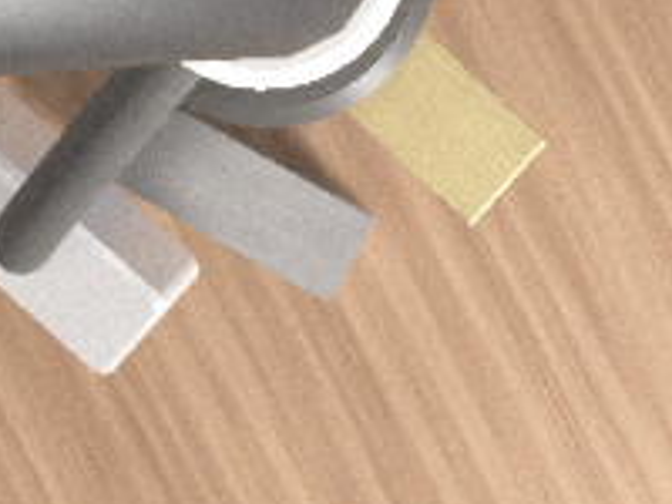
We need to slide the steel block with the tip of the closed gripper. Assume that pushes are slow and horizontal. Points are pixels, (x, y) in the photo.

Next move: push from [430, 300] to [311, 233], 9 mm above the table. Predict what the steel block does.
It slides along with almost no turn.
